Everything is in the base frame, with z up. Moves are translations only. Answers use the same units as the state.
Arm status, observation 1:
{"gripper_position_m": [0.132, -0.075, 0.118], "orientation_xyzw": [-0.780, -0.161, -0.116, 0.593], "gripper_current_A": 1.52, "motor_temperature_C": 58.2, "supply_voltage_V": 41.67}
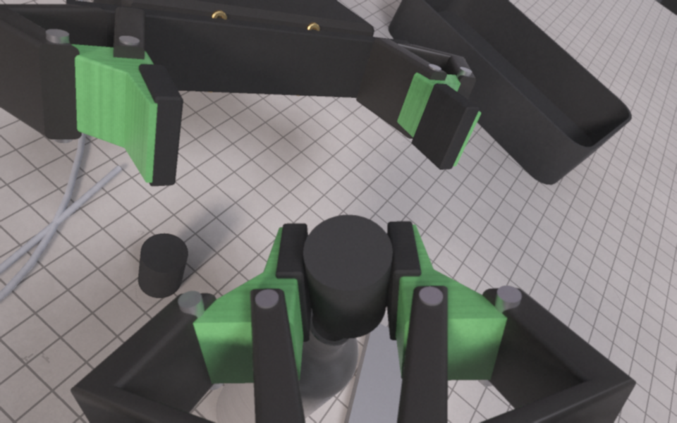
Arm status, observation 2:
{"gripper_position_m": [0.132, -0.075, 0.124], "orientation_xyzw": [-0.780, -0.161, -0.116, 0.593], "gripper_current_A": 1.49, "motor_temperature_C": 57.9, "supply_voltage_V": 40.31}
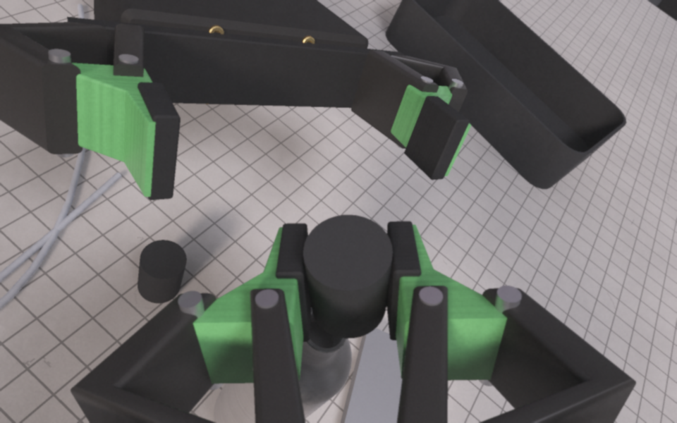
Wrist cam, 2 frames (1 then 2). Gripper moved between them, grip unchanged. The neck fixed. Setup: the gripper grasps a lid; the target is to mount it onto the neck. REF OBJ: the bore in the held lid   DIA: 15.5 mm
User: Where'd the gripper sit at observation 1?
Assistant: [0.132, -0.075, 0.118]
